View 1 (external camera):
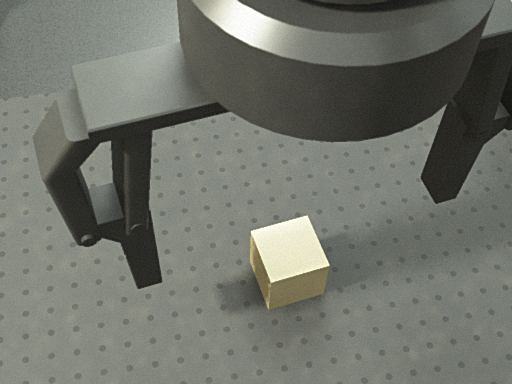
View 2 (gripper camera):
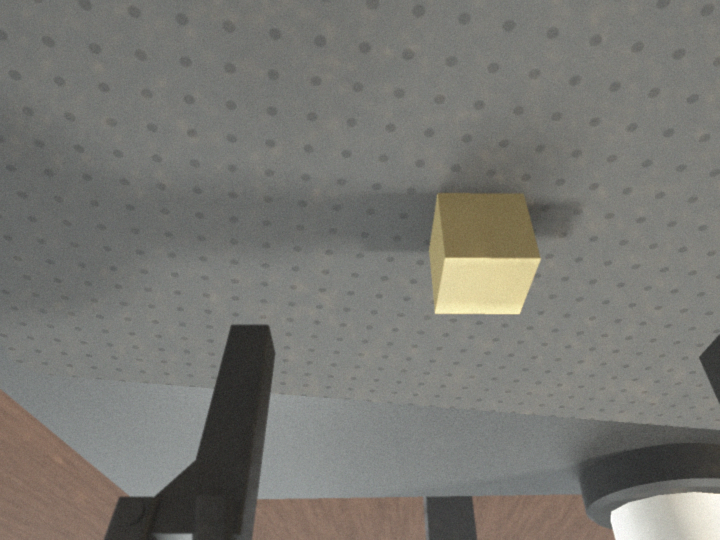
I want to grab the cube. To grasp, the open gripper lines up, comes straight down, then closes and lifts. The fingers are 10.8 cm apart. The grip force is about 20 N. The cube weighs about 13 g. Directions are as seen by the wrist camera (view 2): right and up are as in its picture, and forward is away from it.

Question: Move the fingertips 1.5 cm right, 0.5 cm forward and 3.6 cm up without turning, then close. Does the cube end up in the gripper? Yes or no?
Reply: No
